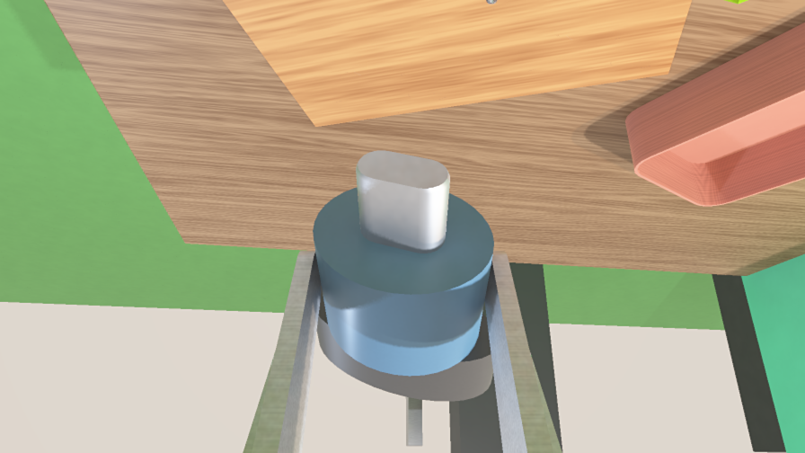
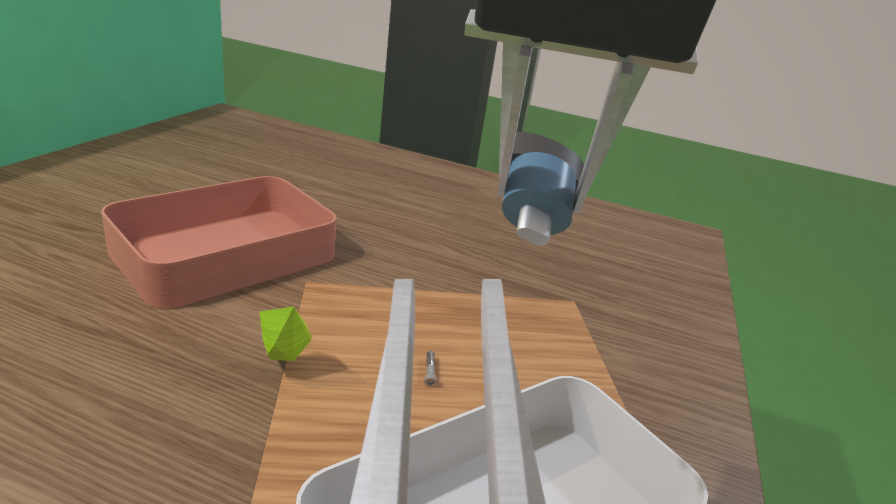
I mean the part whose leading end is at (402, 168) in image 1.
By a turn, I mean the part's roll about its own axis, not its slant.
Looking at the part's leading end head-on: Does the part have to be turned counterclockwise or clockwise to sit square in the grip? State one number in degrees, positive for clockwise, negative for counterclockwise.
-18
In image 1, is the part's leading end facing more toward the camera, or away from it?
toward
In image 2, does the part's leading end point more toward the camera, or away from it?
toward
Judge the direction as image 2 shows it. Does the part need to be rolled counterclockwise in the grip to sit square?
yes
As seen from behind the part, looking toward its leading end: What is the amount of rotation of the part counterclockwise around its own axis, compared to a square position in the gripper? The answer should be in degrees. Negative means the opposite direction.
18
